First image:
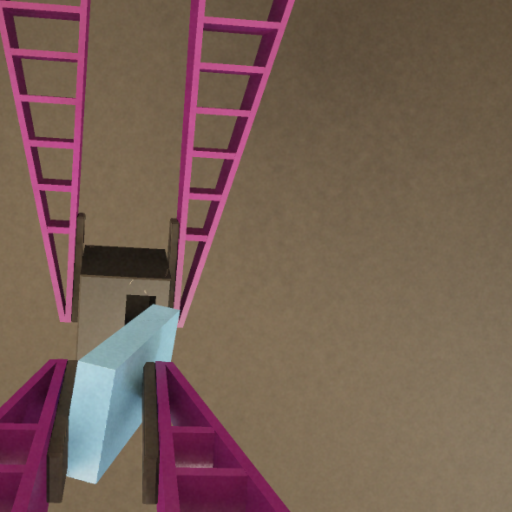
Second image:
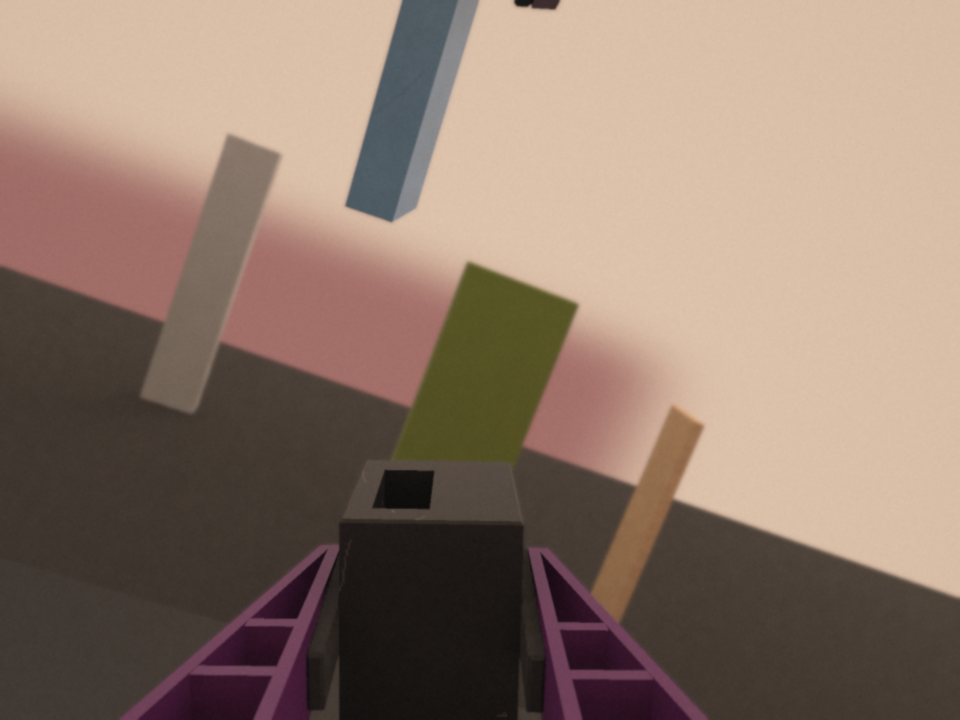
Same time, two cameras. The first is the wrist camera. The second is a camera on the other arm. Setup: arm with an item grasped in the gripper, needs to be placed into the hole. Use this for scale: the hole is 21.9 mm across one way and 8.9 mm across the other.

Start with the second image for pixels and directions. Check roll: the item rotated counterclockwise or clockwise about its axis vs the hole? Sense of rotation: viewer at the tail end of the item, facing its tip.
clockwise
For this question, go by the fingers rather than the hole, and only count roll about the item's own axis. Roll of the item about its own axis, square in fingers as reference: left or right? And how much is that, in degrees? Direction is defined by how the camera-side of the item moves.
left, 8 degrees
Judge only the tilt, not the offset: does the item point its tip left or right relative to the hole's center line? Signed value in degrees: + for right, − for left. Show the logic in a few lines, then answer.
Tip at [383, 207]
20 mm back along its center line: [424, 65]
If it were straight, that would be at [384, 60]
The difference has a component of 40.5 px right
At about 7.39 px/mm, that's 40.5 / 7.39 = 5.5 mm
Its tail end leans asin(5.5 / 20) = 16° that way, so its tip points left
=> -16
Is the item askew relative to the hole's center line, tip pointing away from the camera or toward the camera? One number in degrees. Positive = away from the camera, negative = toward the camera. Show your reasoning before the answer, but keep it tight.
If it were straight, the item would be seen about 92° from end-on
It's seen about 81° from end-on
Its tail end leans 92 - 81 = 11° toward the camera, so its tip points away from the camera
=> 11
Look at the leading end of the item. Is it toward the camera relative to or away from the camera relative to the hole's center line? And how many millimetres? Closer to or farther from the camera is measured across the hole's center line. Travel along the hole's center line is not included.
toward, 14.1 mm
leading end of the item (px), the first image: [159, 347]
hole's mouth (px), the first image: [138, 329]
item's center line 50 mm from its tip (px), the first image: [94, 414]
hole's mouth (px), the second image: [405, 488]
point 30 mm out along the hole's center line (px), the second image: [407, 306]
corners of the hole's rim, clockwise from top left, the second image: [384, 469], [434, 470], [429, 509], [371, 508]
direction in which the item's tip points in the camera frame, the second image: [-0.31, 0.91, 0.28]
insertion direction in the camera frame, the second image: [-0.02, 0.99, 0.14]
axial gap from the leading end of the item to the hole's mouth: 45.0 mm
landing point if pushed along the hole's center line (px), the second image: [381, 515]
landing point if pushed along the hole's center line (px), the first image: [151, 284]
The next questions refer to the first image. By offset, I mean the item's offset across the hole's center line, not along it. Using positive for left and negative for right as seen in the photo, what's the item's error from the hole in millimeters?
-5.0 mm
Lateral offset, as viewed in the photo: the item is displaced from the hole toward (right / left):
Right
